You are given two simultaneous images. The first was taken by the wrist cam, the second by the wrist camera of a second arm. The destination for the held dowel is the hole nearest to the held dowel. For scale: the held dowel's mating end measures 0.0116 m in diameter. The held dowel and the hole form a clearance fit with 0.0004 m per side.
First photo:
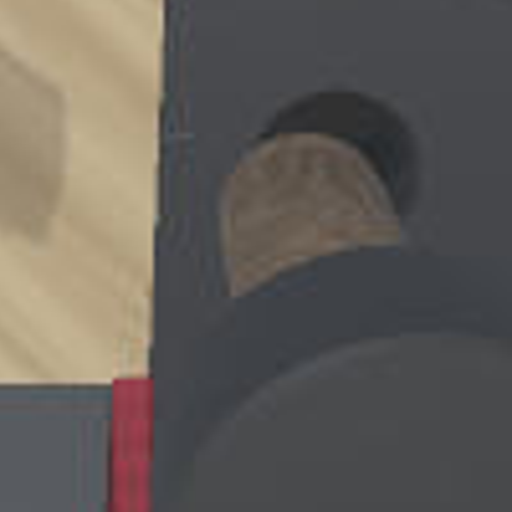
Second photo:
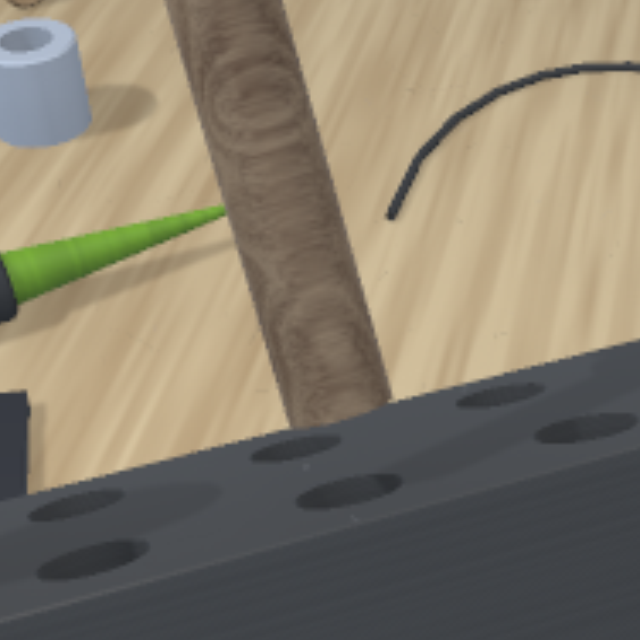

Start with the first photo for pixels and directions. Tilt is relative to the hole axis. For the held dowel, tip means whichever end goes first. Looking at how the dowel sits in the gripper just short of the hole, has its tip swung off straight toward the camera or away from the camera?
Its tip has swung 2.9° away from the camera.

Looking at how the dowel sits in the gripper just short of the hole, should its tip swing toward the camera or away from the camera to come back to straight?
Its tip should swing 2.9° toward the camera.

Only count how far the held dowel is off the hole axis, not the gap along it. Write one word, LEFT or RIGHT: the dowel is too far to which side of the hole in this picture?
LEFT

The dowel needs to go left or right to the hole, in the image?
Right

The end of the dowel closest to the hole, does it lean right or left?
It leans left.

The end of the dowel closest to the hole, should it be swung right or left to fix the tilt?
It should be swung right.

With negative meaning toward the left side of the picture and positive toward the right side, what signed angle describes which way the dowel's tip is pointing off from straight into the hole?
-2.8°
